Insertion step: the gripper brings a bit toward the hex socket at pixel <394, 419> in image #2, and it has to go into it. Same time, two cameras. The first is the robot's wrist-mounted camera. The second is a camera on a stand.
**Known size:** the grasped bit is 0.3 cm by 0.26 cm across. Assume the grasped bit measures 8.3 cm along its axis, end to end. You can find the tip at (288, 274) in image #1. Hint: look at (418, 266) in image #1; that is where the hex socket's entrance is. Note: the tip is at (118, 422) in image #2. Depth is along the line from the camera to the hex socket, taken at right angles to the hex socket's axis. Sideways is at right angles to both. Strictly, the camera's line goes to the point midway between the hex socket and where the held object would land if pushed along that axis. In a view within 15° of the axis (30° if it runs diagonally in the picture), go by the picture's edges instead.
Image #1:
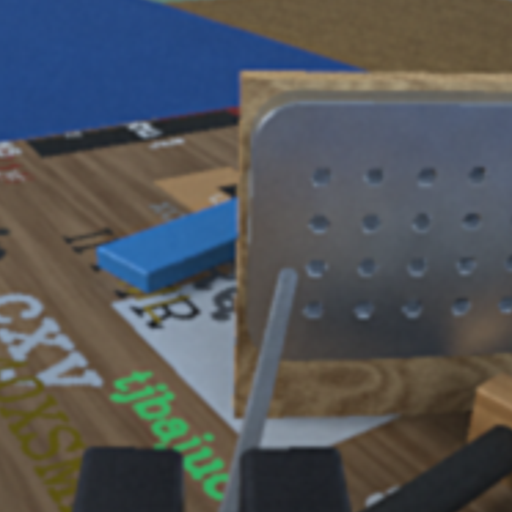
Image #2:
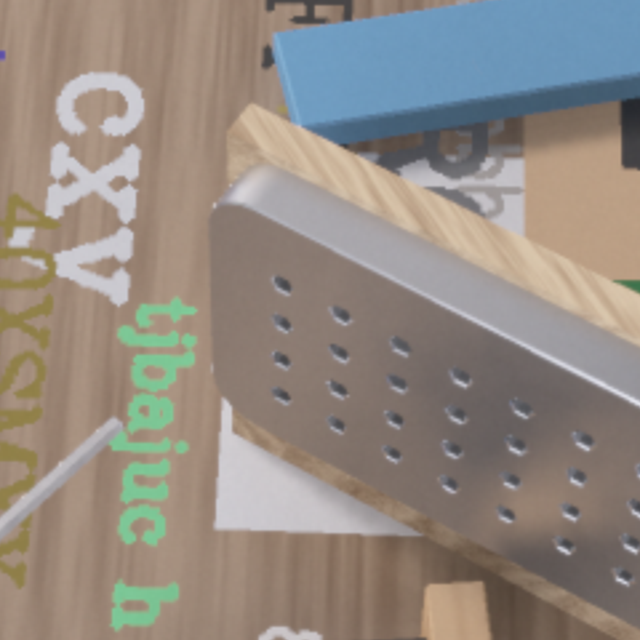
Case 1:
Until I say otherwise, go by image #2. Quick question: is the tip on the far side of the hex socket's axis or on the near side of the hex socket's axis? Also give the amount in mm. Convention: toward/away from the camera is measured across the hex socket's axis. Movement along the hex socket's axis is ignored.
near side, 4.4 mm

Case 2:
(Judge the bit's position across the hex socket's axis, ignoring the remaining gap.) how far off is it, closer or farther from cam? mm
closer, 4.4 mm

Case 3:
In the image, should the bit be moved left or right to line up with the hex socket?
Right

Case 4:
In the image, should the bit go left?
No

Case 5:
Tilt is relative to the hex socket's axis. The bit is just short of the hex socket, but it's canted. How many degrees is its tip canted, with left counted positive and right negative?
-9°

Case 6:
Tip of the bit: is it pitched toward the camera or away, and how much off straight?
Toward, 6°

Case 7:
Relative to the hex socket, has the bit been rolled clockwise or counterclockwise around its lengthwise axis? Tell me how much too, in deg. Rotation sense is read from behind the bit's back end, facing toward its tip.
Unclear from this view: probably between 13° clockwise and 36° counterclockwise. I'd look again from closer, or from another side.
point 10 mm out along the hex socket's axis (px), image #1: (428, 288)
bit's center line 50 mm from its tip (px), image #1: (242, 470)
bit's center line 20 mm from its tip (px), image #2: (27, 503)
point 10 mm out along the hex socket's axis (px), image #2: (363, 462)
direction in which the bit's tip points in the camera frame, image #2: [0.69, -0.65, 0.32]
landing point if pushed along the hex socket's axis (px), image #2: (233, 278)
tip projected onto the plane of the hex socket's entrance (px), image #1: (275, 199)
